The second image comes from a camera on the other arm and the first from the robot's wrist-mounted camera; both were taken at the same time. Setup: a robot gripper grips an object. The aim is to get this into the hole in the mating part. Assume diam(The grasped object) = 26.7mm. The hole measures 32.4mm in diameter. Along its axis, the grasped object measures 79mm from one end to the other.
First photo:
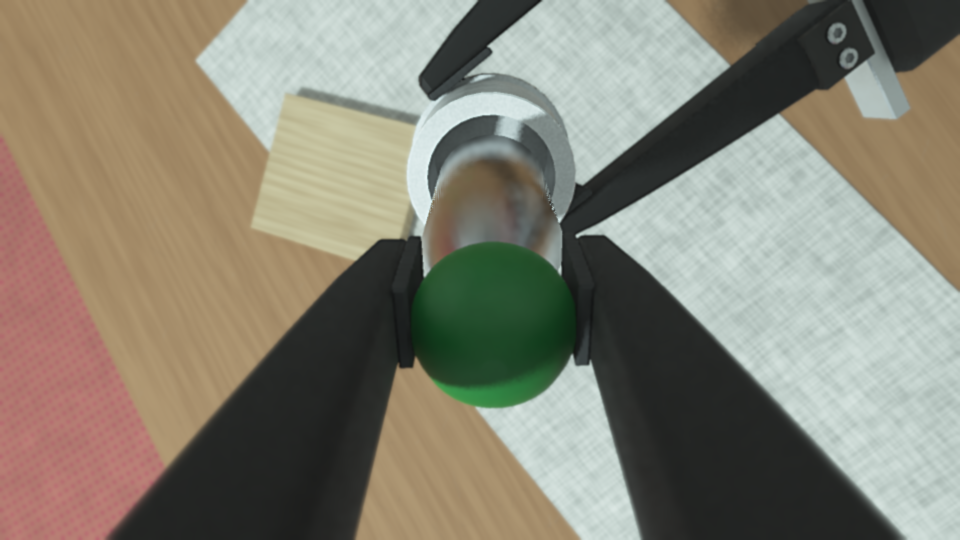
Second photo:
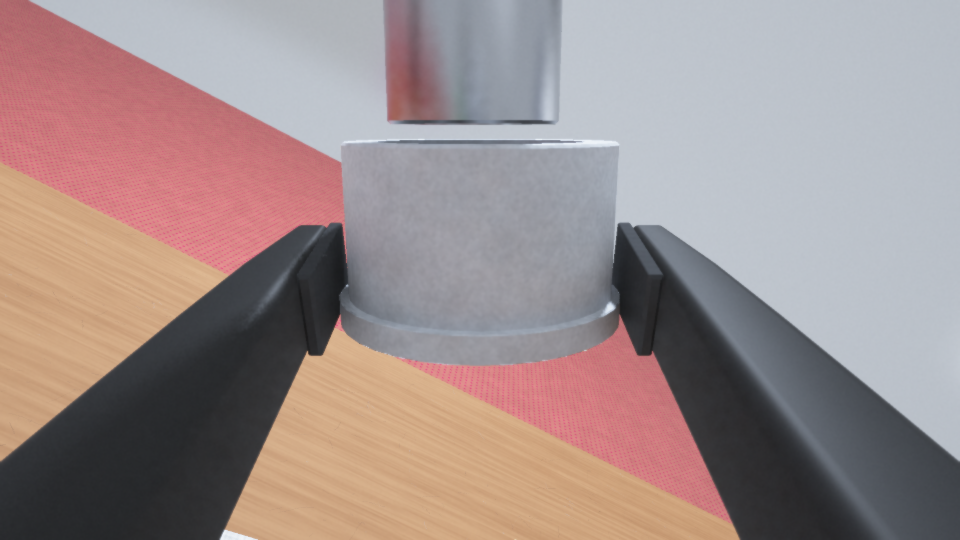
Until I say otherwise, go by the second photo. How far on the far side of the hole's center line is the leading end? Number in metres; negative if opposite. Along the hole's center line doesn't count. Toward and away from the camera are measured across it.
0.0008
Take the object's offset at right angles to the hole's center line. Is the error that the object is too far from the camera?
Yes
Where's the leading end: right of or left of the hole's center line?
left
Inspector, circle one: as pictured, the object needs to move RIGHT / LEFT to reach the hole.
Right
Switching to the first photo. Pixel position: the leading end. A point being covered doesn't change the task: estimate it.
(491, 187)
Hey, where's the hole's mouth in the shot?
(491, 179)
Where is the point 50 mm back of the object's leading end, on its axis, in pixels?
(492, 273)
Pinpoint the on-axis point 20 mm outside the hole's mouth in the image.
(491, 205)
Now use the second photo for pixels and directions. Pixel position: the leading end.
(473, 124)
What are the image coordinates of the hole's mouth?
(480, 141)
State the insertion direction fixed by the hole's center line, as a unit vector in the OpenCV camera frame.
[0.00, 0.97, 0.24]
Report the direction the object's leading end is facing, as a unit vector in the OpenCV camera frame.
[0.00, 0.97, 0.23]
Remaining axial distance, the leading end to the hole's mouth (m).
0.0026 m
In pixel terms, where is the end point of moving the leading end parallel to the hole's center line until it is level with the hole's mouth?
(473, 141)
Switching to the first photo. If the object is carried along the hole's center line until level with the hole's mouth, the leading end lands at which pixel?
(491, 185)
